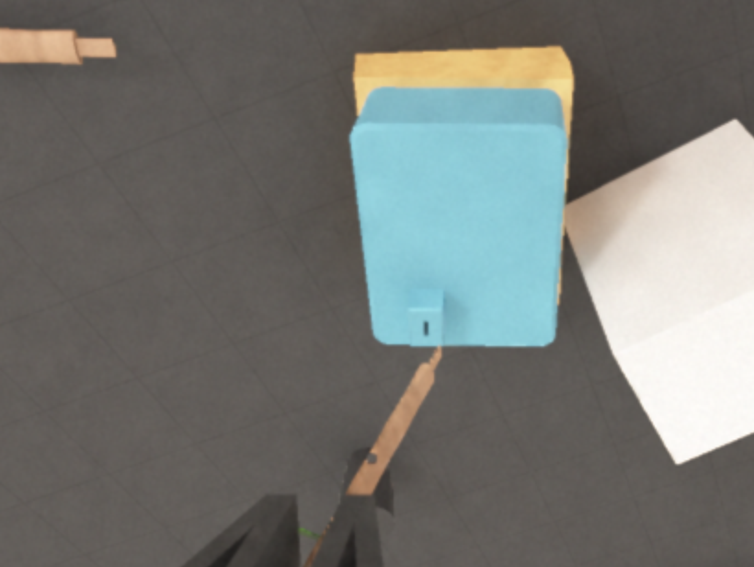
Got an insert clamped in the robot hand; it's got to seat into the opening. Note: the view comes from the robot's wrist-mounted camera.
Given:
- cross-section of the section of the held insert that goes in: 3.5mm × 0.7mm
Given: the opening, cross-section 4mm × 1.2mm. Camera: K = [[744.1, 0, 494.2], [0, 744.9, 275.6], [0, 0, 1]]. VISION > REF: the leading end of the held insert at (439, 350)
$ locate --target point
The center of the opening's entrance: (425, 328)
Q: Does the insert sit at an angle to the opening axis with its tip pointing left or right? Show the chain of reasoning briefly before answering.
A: Tip at (439, 350)
30 mm back along its center line: (370, 472)
If it were straight, that would be at (425, 470)
The difference has a component of 54.3 px left
At about 6.05 px/mm, that's 54.3 / 6.05 = 9.0 mm
Its rear end leans asin(9.0 / 30) = 17° that way, so its tip points right
Answer: right

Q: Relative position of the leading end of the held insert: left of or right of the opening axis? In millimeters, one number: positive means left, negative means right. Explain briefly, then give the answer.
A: Tip at (439, 350), opening at (425, 328)
Gap along the axis ≈ 7.0 mm
Pushed straight in, it lands at (442, 328)
Its miss has a component of 16.7 px right
Scale that way ≈ 4.89 px/mm
Offset = 16.7 / 4.89 = 3.4 mm
Answer: -3.4

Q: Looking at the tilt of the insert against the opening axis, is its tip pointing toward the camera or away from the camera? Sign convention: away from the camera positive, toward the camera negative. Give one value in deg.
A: -8

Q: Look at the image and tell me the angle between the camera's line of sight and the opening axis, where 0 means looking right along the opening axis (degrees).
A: 39°

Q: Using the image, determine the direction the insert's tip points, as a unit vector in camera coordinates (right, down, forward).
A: [0.33, -0.61, 0.72]

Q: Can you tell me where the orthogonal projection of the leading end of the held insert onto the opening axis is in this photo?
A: (422, 351)
